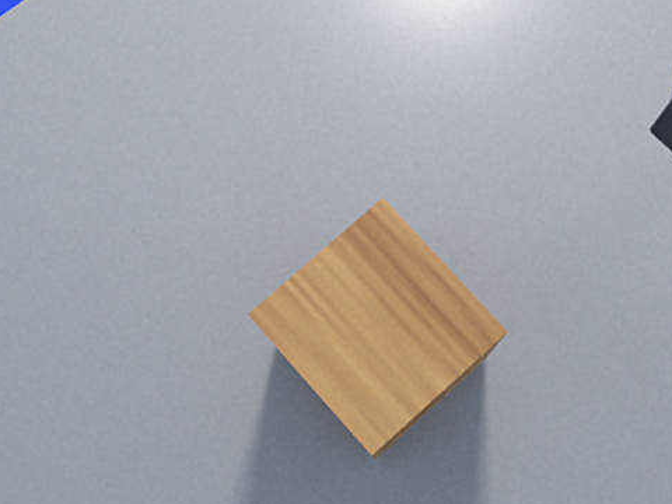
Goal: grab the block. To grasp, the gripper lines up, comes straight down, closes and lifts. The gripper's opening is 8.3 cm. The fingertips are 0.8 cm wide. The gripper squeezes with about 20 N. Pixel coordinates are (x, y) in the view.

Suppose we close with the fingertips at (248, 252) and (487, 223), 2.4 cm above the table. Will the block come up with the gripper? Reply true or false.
false
